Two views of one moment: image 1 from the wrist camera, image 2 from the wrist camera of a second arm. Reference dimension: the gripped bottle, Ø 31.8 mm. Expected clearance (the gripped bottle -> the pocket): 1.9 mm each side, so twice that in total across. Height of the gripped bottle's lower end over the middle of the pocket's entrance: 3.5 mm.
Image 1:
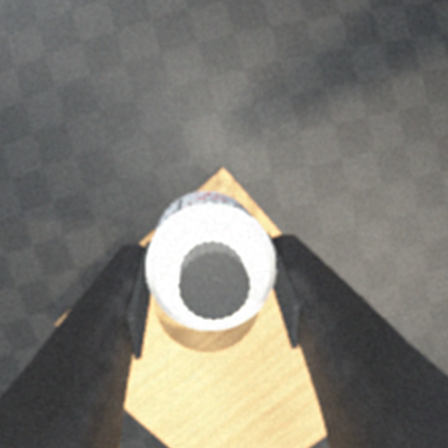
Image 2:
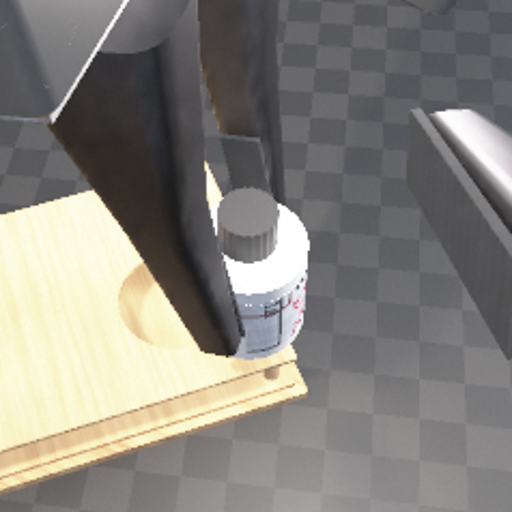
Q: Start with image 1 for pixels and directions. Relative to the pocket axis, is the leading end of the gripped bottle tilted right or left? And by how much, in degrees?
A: 1 degree left

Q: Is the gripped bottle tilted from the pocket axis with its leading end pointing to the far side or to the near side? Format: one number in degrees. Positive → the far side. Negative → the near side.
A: 0

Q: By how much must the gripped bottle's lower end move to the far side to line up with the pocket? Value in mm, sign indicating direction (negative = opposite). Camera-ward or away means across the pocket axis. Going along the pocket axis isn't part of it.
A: +23.1

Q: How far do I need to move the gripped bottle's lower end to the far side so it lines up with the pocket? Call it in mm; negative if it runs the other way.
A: +23.1
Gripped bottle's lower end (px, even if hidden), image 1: [206, 240]
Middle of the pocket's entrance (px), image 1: [207, 305]
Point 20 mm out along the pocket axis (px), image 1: [208, 327]
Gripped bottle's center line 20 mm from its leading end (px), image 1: [208, 254]
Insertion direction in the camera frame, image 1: [-0.03, -0.29, 0.96]
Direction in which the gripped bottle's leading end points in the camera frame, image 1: [-0.05, -0.29, 0.96]
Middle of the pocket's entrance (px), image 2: [176, 298]
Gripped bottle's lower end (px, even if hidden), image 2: [248, 315]
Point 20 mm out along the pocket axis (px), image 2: [173, 259]
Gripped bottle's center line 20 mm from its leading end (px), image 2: [248, 277]
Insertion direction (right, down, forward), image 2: [0.05, 0.62, 0.78]
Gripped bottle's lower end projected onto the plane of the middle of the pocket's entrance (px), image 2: [248, 322]
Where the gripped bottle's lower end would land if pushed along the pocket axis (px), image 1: [206, 237]

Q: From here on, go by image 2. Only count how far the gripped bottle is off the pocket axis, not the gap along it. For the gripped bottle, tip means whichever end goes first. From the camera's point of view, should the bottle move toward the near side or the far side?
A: Toward the far side.
